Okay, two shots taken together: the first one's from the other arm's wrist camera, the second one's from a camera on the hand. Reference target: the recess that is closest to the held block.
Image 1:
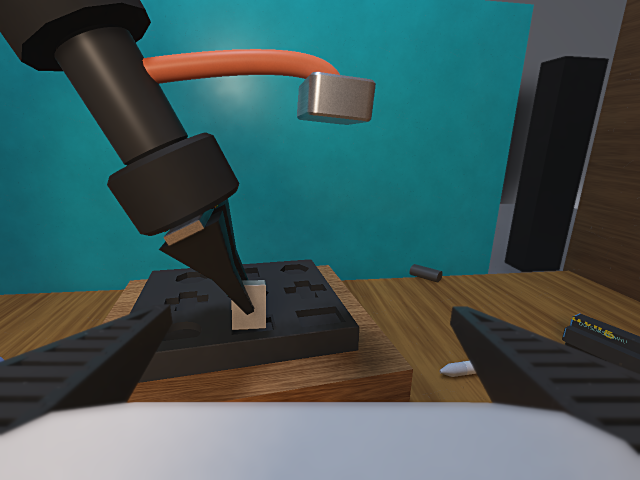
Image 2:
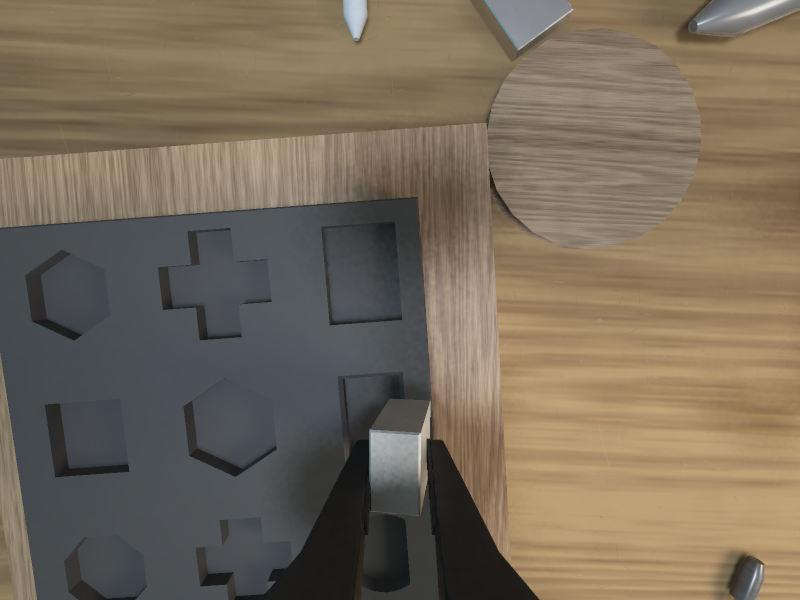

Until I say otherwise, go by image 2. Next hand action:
Tilt the held block's rear end 9° to the right, pivoting on its leading end. Roll it 4° anticlockwise, as seen from its rear end. Move the held block 13.6 mm to the left. Then guide it straight in.
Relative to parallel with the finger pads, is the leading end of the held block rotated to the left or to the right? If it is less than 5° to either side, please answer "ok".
Right
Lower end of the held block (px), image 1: (249, 325)
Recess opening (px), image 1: (253, 323)
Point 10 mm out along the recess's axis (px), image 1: (252, 312)
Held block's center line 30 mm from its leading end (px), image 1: (248, 286)
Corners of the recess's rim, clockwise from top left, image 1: (232, 319), (270, 315), (274, 328), (233, 333)
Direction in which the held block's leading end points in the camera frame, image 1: [-0.02, 0.99, 0.12]
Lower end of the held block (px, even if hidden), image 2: (410, 431)
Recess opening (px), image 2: (373, 417)
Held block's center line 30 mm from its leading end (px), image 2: (396, 469)
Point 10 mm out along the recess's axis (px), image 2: (371, 427)
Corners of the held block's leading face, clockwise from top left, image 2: (391, 399), (428, 401), (428, 464), (391, 461)
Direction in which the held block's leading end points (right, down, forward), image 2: [0.16, -0.04, 0.99]
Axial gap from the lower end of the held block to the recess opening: 6.7 mm
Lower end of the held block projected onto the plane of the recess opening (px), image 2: (409, 424)
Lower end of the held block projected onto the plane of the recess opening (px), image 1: (249, 333)
